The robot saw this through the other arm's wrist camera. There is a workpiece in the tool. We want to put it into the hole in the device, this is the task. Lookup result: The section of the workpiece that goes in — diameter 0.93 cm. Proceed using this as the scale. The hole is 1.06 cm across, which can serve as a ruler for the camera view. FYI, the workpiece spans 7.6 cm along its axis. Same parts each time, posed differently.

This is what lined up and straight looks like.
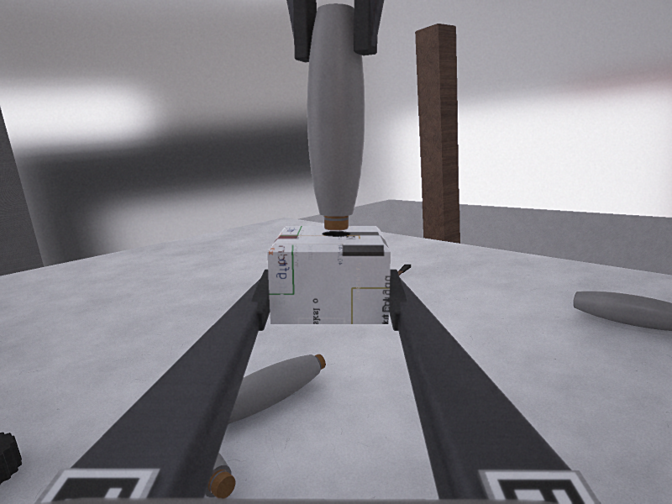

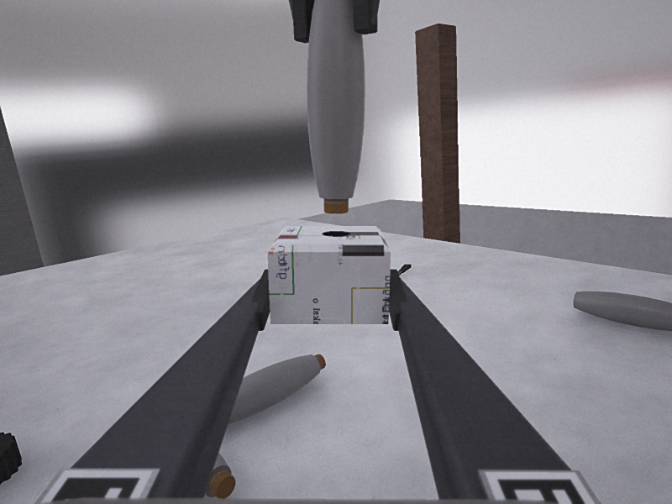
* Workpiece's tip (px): (336, 212)

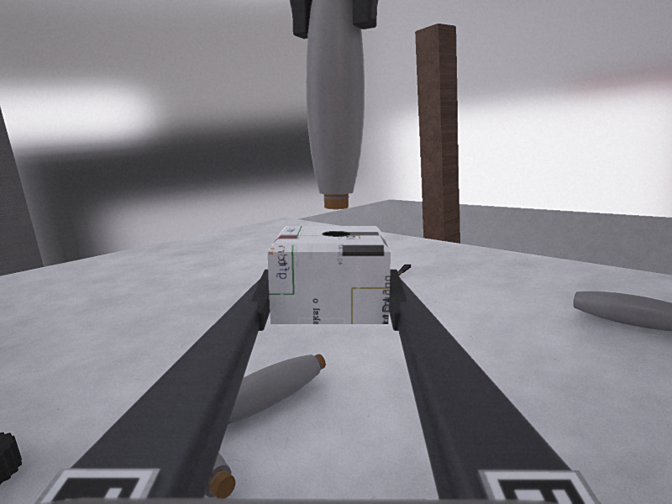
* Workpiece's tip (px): (336, 207)

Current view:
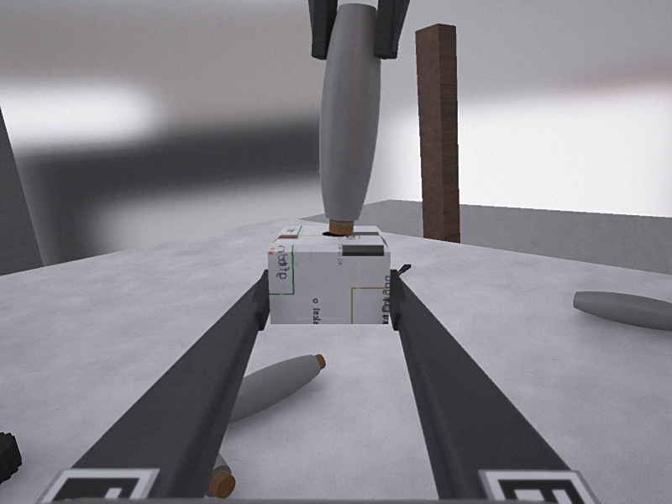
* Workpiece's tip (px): (341, 232)

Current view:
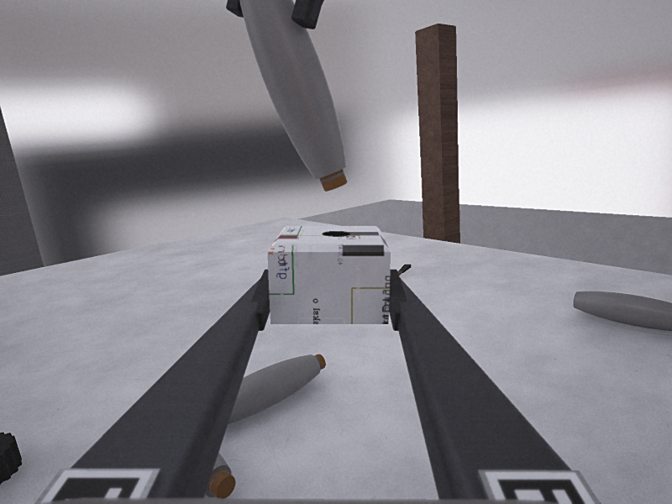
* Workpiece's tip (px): (336, 186)

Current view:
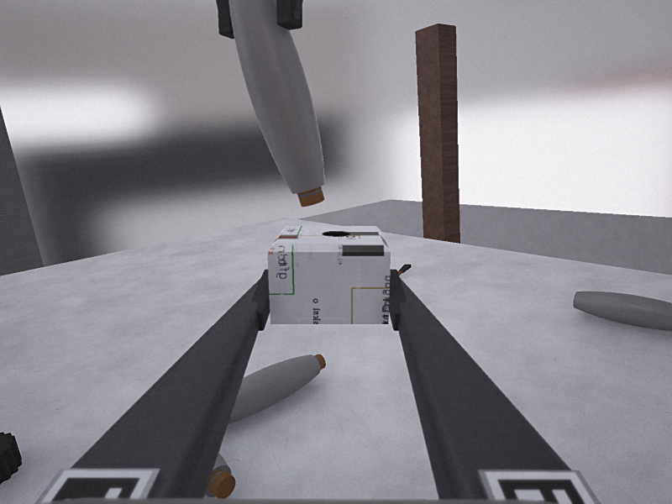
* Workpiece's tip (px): (313, 203)

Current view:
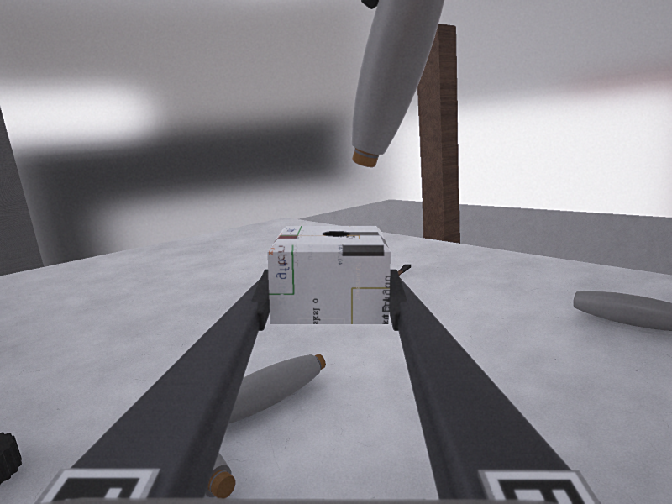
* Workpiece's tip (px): (363, 162)

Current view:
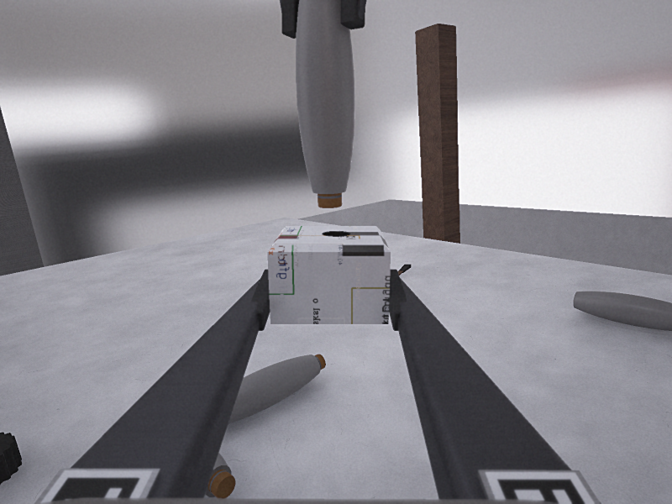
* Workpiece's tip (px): (330, 206)
